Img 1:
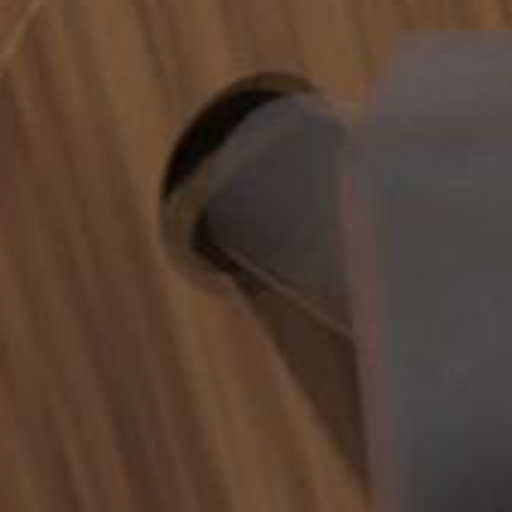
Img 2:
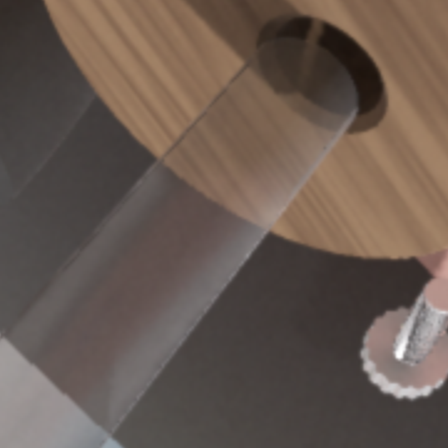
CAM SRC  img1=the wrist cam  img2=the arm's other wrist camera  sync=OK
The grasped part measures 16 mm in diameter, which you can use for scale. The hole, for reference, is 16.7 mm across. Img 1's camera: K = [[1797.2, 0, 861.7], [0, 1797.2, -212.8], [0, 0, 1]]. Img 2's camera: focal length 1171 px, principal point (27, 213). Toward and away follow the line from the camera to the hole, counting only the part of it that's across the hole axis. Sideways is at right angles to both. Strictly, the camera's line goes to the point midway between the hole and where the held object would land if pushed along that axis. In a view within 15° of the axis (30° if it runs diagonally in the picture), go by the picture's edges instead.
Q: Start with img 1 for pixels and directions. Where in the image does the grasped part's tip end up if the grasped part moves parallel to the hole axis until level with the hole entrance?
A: (274, 173)
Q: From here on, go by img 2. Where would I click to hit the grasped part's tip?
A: (305, 84)
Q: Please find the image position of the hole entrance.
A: (320, 75)
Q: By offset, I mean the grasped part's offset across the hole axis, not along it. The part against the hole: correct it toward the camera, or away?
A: toward the camera
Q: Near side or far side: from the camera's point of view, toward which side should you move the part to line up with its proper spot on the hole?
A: Near side
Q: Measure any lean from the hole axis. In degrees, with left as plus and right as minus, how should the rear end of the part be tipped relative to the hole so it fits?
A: +1.5°
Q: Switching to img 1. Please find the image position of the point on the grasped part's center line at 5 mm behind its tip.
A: (312, 193)
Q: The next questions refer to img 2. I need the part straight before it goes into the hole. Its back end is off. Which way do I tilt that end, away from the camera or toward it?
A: Away from the camera.
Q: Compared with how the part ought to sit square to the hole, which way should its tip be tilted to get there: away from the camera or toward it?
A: Toward it
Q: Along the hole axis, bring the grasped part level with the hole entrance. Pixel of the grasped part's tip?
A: (310, 78)
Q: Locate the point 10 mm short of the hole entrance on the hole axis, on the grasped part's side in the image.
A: (278, 122)
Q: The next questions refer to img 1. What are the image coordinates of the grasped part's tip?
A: (284, 176)
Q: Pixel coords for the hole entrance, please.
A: (257, 184)
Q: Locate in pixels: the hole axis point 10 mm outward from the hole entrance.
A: (329, 207)
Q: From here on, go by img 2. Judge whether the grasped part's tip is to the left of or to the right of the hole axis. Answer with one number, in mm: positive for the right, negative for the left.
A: -0.7
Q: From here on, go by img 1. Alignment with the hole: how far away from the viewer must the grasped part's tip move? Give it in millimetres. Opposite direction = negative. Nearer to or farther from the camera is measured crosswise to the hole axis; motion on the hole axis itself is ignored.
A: -1.4
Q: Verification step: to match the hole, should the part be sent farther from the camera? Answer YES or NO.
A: NO
